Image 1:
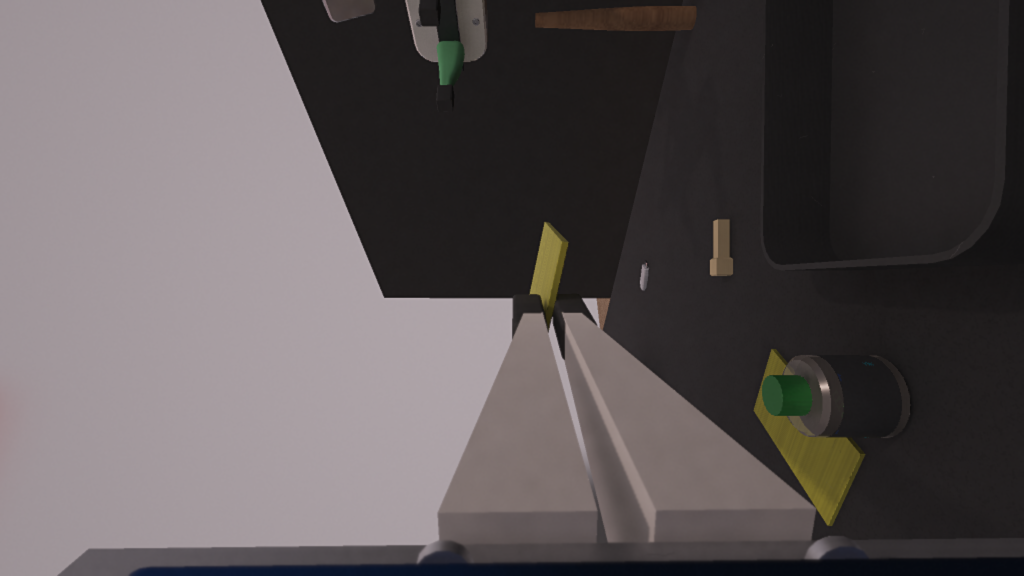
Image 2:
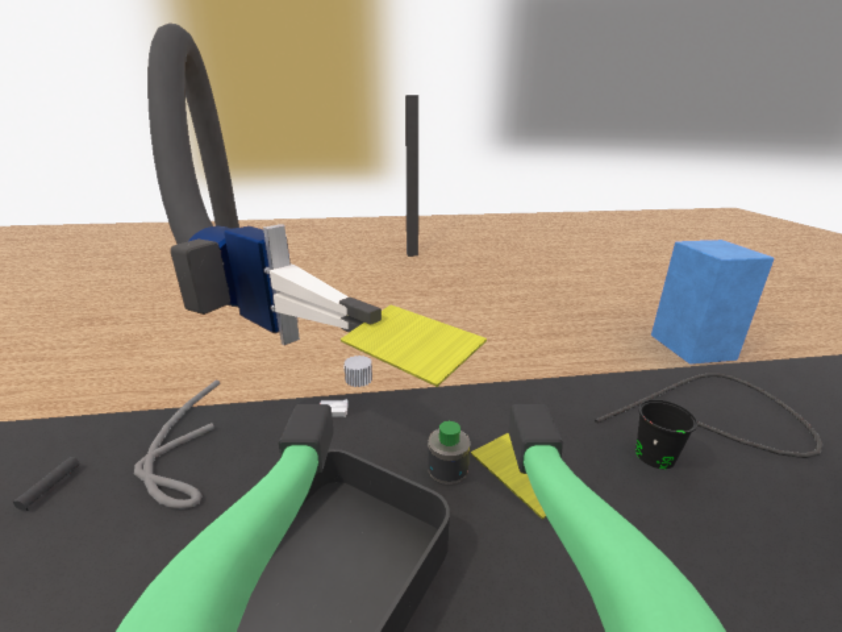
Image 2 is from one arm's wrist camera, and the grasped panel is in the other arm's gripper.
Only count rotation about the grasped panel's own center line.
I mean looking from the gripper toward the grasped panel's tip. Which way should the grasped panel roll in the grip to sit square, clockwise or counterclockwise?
counterclockwise
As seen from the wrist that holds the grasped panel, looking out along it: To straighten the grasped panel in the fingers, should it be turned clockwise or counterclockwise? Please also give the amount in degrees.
12° counterclockwise
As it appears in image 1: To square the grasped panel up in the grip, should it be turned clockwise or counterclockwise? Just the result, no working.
counterclockwise
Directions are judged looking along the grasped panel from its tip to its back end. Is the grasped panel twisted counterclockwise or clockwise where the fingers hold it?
counterclockwise
